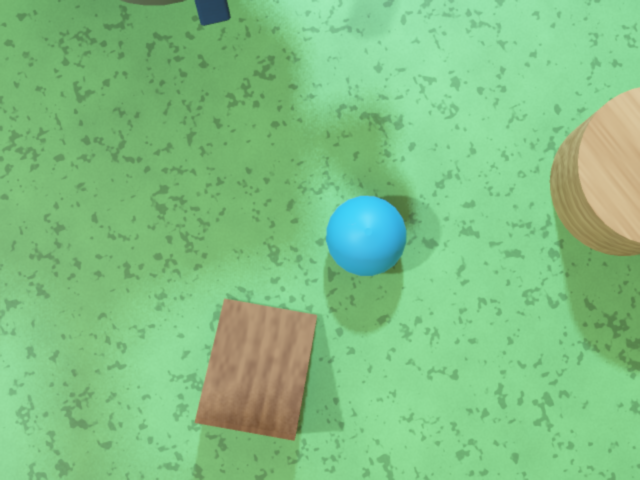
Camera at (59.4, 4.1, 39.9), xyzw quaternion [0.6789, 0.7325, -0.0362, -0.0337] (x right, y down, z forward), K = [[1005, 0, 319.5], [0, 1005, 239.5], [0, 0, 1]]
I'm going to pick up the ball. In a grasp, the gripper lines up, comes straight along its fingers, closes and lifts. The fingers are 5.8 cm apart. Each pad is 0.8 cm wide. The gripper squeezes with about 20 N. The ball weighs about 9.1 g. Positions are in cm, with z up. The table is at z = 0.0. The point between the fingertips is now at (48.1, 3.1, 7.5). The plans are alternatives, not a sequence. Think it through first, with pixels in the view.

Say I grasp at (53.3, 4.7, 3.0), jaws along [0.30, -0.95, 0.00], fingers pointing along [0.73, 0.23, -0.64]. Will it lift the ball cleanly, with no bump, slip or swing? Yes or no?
Open fingertips: (273, 193) and (425, 157)
Their height above the table: 3.0 cm
Way in: clear.
Between the pads: nothing. They close 1.1 cm short of it.
Answer: No

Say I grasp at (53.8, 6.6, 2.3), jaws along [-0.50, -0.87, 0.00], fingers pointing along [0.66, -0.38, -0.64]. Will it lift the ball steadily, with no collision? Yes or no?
Open fingertips: (334, 153) and (462, 239)
Their height above the table: 2.3 cm
Way in: clear.
Between the pads: nothing. They close 0.4 cm short of it.
Answer: No
